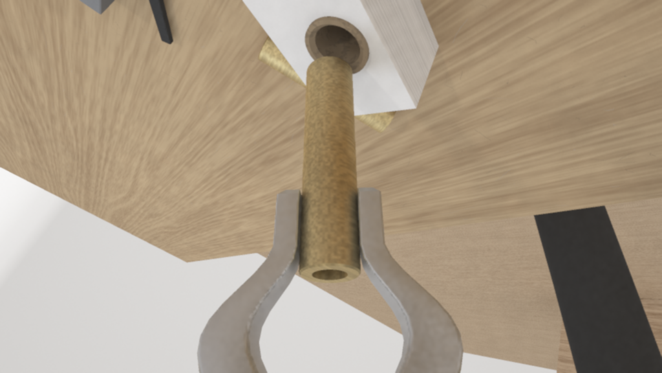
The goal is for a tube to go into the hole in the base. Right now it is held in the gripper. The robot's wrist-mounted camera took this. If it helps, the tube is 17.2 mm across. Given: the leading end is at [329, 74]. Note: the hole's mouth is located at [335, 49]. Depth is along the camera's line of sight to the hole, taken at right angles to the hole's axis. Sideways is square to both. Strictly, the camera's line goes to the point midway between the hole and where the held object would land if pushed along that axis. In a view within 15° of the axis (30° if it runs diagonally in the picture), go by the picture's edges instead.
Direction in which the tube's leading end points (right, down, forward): [0.00, -0.87, 0.49]
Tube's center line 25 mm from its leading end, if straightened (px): [303, 125]
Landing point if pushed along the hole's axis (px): [336, 60]
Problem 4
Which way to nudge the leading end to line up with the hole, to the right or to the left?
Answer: Left
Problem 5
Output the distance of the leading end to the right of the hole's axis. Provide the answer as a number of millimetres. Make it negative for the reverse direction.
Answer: +2.2
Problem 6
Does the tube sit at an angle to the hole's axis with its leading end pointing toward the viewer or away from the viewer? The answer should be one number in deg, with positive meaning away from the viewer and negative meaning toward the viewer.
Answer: +9.5
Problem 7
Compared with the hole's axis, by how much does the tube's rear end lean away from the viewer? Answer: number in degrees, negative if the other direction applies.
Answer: -9.5
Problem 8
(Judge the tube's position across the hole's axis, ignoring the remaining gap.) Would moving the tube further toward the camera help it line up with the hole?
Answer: Yes
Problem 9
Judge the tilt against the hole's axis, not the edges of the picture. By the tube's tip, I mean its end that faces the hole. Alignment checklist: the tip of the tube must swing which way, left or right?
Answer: right
